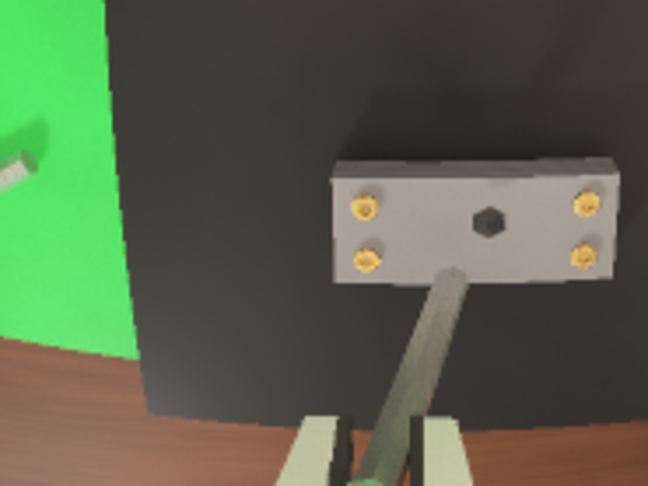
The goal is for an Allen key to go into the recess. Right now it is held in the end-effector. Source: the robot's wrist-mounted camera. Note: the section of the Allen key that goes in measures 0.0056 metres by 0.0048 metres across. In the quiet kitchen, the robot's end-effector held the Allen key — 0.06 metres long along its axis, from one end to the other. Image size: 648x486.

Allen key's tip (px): (452, 279)
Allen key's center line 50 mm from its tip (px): (381, 473)
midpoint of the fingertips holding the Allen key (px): (381, 436)
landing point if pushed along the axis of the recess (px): (451, 253)
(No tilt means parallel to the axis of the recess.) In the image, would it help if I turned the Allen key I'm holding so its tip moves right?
No
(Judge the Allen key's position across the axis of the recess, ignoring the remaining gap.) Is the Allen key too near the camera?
No
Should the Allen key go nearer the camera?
Yes
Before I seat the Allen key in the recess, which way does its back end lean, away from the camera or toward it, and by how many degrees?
Toward the camera, by 1.7 degrees.
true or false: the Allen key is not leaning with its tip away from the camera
false
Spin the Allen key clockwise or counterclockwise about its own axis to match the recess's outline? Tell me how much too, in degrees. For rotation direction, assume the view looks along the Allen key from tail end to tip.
Hard to tell from this view: somewhere between 13.0° clockwise and 16.0° counterclockwise. A closer look or another angle would help.
